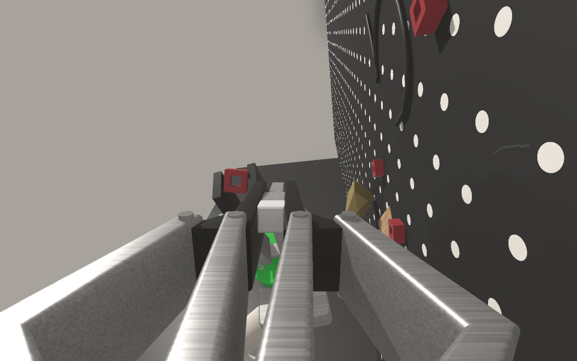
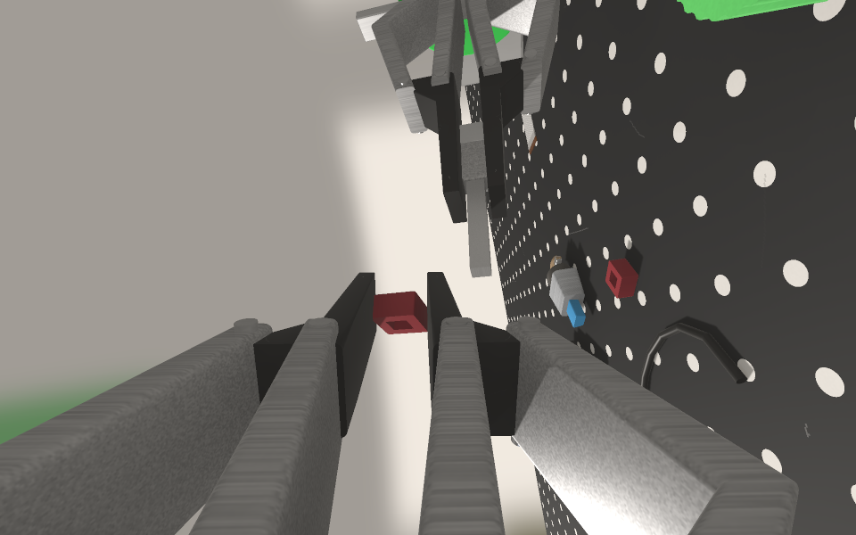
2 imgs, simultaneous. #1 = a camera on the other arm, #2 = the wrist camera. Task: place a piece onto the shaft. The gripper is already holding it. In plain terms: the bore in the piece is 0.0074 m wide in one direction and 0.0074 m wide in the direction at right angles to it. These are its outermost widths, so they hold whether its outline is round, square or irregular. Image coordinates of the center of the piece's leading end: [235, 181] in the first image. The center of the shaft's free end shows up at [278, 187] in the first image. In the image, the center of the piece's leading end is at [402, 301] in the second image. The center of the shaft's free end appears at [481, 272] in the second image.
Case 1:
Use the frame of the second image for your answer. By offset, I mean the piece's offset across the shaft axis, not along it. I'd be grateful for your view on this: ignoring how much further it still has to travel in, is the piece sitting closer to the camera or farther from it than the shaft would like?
farther
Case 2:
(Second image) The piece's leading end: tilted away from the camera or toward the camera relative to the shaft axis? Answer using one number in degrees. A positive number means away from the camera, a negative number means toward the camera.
1
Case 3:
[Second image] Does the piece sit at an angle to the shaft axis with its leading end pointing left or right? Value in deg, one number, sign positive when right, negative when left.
2
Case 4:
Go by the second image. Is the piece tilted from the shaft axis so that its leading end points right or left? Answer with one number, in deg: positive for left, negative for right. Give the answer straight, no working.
-2
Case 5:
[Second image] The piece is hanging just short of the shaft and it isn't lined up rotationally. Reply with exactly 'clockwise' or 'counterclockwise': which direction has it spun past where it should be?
counterclockwise
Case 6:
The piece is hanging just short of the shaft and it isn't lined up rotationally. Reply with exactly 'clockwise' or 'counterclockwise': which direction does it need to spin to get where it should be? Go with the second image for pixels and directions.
clockwise
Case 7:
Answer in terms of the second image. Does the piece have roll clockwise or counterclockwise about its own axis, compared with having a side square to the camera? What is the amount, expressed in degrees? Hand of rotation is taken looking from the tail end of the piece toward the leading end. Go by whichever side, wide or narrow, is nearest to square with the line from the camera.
counterclockwise, 24 deg
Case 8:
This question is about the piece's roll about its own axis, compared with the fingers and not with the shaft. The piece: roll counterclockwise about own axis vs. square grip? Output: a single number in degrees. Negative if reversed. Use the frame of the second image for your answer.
19
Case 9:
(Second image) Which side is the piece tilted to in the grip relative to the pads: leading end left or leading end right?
right
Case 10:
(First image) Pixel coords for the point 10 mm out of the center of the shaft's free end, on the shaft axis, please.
[278, 185]
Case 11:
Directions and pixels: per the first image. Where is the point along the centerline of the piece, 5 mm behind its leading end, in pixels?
[236, 180]
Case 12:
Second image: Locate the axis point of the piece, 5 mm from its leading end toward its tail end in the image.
[401, 315]
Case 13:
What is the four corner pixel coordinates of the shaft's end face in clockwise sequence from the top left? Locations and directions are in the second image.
[469, 268], [490, 266], [492, 276], [472, 277]
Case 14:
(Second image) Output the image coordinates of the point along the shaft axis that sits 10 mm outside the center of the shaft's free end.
[482, 299]
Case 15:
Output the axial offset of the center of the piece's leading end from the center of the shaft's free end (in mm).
7.4 mm
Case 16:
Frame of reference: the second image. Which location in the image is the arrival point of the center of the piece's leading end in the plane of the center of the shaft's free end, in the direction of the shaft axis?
[403, 283]
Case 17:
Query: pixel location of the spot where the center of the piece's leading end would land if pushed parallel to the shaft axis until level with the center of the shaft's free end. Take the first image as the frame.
[233, 183]
